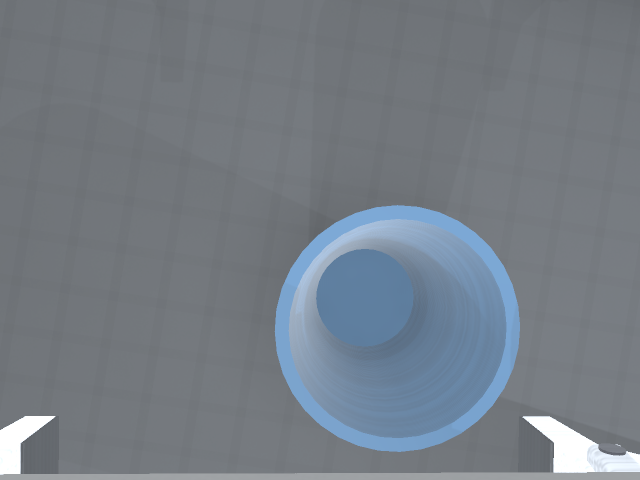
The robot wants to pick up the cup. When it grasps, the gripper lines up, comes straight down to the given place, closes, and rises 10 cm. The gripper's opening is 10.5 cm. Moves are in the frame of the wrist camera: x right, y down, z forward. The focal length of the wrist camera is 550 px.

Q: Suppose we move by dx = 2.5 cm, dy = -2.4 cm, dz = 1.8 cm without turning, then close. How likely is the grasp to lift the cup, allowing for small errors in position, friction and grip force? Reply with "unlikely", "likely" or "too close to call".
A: likely

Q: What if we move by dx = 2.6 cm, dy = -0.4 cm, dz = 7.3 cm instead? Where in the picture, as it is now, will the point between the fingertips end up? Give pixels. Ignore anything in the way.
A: (373, 361)

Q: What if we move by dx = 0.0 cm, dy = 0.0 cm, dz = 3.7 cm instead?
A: (298, 402)
